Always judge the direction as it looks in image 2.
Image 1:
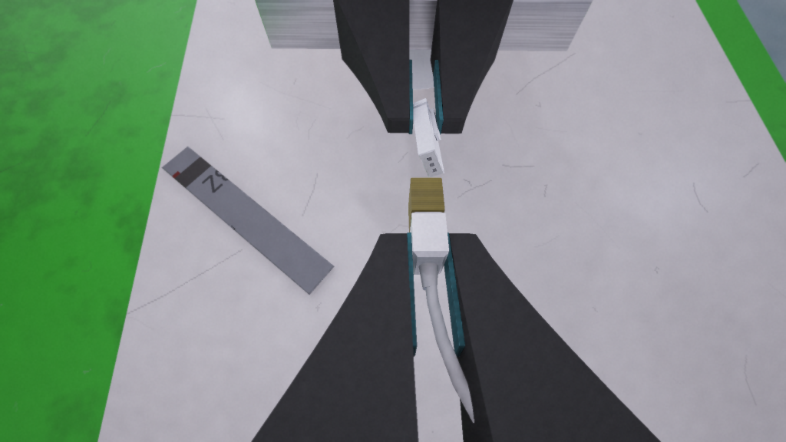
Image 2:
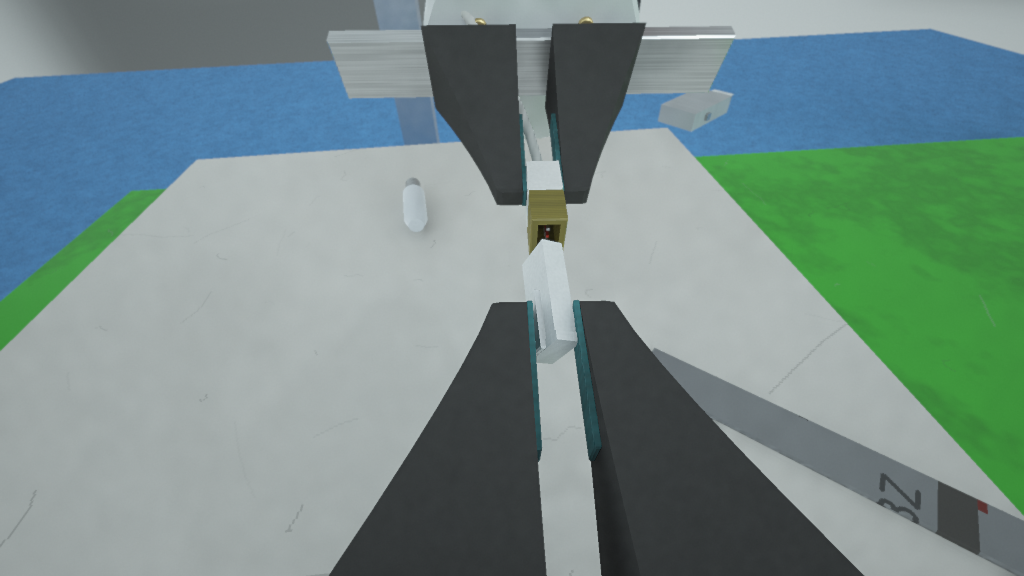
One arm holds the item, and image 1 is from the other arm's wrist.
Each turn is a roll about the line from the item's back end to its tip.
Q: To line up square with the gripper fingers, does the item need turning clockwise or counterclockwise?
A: Counterclockwise
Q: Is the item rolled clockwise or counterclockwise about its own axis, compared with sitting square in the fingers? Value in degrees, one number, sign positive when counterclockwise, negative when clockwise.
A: -23
